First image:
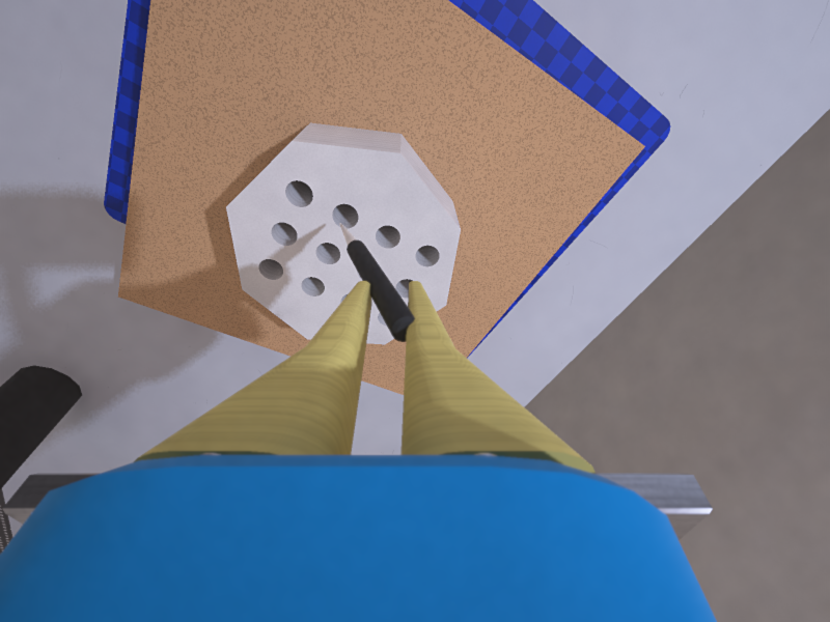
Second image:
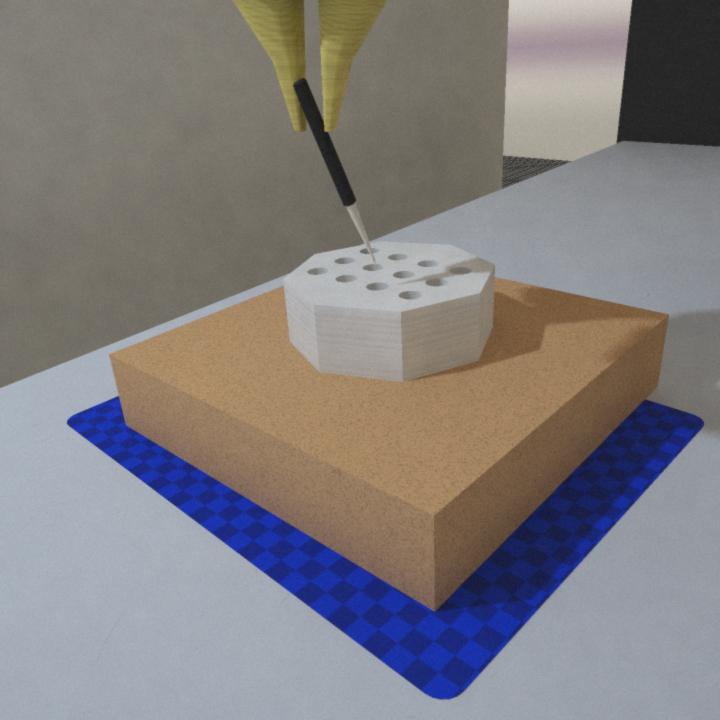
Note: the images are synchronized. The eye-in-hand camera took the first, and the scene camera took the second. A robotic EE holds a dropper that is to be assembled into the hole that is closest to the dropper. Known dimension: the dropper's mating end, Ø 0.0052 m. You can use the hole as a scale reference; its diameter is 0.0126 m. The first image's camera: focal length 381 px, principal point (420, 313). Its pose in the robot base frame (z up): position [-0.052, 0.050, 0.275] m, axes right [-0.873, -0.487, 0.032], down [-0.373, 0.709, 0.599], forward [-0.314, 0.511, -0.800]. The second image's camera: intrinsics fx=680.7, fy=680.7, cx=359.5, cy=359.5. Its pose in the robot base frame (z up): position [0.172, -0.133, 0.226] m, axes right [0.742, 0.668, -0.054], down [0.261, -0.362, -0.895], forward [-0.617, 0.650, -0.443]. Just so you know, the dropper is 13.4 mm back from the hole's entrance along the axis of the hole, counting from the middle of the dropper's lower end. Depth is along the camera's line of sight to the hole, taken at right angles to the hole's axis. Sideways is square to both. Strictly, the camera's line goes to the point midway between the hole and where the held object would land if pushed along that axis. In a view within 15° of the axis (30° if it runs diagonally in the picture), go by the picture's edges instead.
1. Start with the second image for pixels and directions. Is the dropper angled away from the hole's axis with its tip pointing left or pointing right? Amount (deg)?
right, 19.0°
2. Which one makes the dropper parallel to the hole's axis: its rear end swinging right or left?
right
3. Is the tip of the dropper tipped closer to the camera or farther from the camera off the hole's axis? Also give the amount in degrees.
farther, 3.7°
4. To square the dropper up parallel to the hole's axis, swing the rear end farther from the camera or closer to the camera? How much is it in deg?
farther, 3.7°
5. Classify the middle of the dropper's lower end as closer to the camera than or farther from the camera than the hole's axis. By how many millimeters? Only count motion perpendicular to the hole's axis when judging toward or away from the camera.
closer, 2 mm
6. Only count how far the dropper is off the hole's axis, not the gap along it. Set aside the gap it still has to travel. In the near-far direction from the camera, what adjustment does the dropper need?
Move it farther from the camera.
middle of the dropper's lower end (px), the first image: (340, 223)
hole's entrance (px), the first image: (345, 216)
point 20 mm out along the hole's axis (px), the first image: (339, 234)
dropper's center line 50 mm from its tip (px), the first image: (364, 261)
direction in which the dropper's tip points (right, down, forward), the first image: [-0.33, -0.46, 0.82]
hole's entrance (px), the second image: (377, 286)
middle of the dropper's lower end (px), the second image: (375, 264)
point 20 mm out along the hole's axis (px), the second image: (375, 251)
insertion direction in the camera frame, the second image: [0.05, 0.89, 0.44]
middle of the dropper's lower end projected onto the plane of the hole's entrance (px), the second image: (376, 287)
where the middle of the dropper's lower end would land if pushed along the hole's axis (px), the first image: (344, 212)
